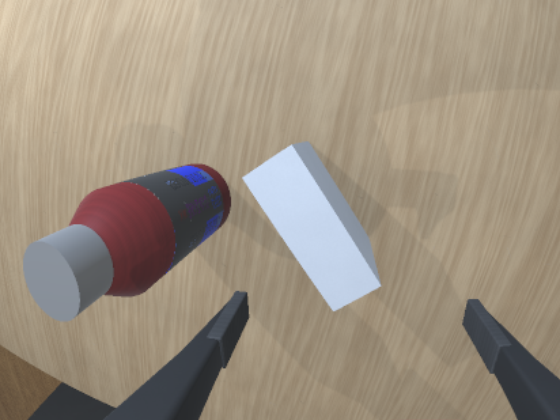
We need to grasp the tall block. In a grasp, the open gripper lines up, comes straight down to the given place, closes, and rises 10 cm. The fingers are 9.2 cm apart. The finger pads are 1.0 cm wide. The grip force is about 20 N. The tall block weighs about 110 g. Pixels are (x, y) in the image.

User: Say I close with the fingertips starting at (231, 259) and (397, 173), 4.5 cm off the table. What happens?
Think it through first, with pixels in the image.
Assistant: Way in: clear.
The fingers overlap it by 2.4 cm from their tips.
Width at the pads: 2.4 cm
Once gripped, the pads press on it head-on.
Weight: about 110 g
Center of mass: (319, 214), 0.3 cm horizontally from the middle of where it's gripped
The pads can hold that.
Answer: It's held firmly, and lifts cleanly.
